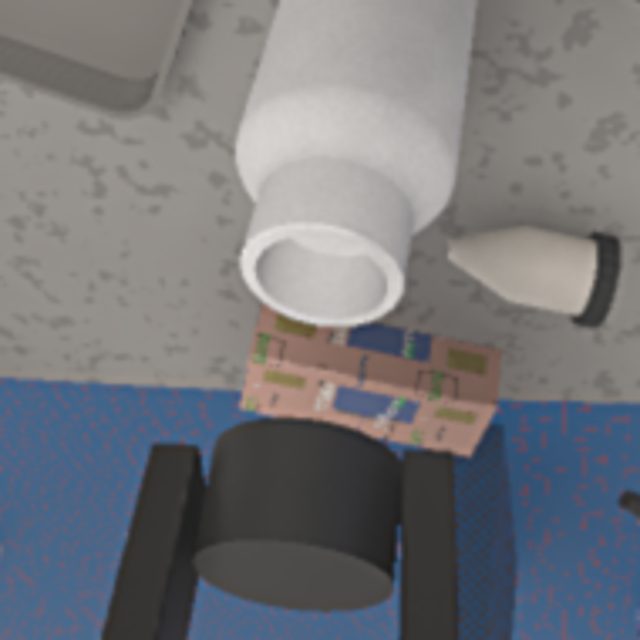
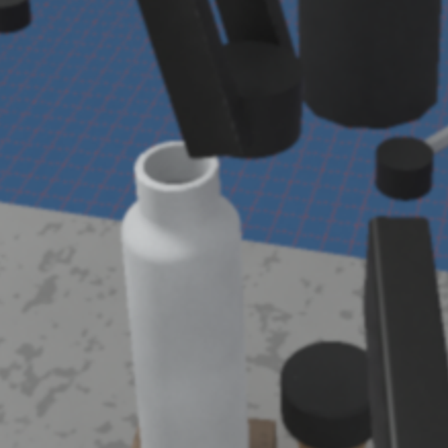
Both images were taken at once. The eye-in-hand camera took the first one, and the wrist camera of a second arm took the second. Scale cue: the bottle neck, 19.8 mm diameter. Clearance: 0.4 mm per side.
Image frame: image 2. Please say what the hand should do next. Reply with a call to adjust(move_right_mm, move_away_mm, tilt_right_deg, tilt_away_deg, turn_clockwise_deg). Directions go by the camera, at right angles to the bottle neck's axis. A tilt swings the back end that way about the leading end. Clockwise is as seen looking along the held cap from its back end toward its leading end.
adjust(-16.8, 8.5, -3, -1, 0)
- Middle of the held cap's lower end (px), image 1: (308, 461)
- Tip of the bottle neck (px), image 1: (320, 279)
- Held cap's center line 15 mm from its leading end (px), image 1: (293, 572)
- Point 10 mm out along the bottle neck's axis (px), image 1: (306, 348)
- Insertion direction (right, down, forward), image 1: [0.12, -0.78, 0.61]
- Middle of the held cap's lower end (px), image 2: (247, 129)
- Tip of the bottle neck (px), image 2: (176, 164)
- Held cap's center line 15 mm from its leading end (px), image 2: (249, 71)
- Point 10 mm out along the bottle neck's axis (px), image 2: (174, 129)
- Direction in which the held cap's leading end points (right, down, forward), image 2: [-0.02, 0.89, 0.46]
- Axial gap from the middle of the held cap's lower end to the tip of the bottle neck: 14.7 mm
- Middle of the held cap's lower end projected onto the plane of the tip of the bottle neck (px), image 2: (249, 182)
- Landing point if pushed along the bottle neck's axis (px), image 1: (326, 365)
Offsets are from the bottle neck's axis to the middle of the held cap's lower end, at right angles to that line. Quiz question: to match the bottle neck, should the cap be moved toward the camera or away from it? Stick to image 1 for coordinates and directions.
Toward it
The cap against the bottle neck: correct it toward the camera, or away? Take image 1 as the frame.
toward the camera
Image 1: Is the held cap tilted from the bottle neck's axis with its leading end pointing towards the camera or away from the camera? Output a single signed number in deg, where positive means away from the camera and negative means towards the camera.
-1
